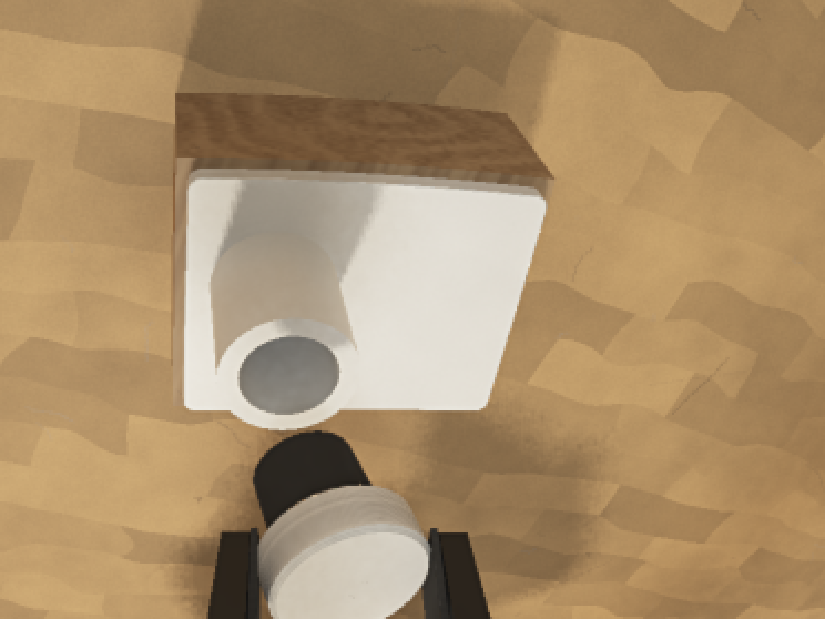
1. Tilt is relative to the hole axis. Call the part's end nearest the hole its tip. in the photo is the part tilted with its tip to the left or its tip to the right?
left
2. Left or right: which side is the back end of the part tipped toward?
Right
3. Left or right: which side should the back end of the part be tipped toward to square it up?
Left
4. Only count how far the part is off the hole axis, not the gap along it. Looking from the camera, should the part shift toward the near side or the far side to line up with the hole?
Near side
